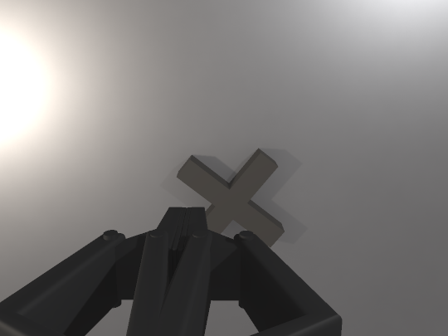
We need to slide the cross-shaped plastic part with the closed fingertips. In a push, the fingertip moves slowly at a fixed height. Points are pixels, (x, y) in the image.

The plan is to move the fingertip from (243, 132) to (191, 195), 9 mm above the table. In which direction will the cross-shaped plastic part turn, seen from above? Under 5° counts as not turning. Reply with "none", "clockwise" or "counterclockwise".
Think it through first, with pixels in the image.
In the image, it goes mostly down.
The center of mass is at (230, 201).
The push's line passes left of the center of mass.
Pushing down, left of the center of mass, turns it counterclockwise.
Answer: counterclockwise
